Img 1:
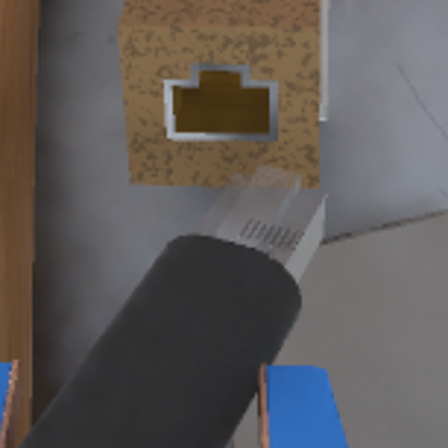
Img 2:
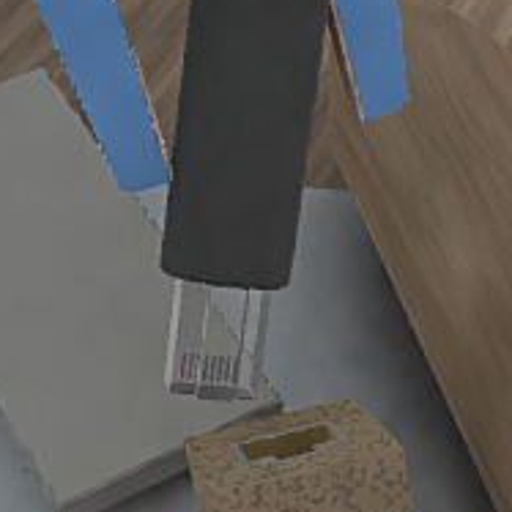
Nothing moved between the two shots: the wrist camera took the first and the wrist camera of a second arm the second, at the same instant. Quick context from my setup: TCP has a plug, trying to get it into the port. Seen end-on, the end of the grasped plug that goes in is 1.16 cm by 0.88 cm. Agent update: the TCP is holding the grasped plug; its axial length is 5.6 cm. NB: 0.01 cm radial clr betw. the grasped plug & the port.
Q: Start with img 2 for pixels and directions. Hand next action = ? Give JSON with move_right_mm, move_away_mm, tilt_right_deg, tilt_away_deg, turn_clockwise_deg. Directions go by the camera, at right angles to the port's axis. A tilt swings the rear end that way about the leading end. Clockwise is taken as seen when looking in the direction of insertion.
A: {"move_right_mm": 8.6, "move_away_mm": -8.1, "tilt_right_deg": -19, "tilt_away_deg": -3, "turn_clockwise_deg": -2}
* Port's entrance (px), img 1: [221, 110]
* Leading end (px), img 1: [280, 203]
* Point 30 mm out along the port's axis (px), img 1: [198, 272]
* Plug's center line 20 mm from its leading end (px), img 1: [214, 309]
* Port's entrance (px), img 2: [287, 442]
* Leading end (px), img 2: [210, 390]
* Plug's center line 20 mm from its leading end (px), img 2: [229, 240]
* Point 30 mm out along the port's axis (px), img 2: [243, 214]
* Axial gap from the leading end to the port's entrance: 6 mm
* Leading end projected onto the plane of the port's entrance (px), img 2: [219, 435]
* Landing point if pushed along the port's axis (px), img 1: [281, 172]

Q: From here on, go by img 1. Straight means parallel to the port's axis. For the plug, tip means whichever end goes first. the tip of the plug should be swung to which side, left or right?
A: left

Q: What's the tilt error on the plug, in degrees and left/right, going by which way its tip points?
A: 19° right
